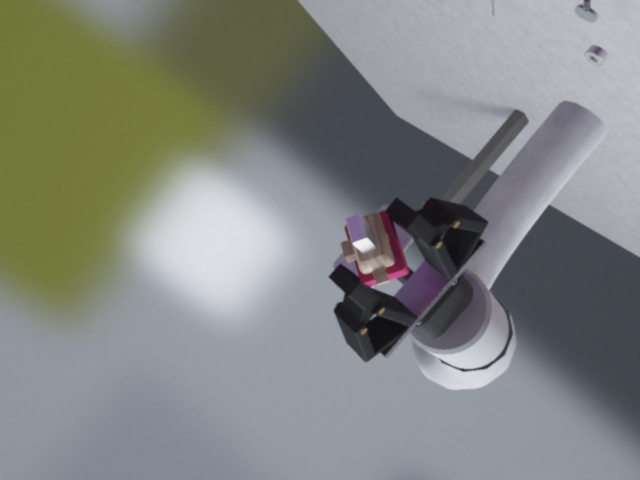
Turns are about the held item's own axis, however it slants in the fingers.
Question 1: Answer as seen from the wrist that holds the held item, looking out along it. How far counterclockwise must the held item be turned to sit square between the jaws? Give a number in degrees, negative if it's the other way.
-31
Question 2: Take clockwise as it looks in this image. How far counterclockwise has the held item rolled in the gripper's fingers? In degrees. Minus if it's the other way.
-31
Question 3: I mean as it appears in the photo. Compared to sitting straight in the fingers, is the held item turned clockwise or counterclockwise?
clockwise
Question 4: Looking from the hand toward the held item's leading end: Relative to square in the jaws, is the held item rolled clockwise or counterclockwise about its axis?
counterclockwise
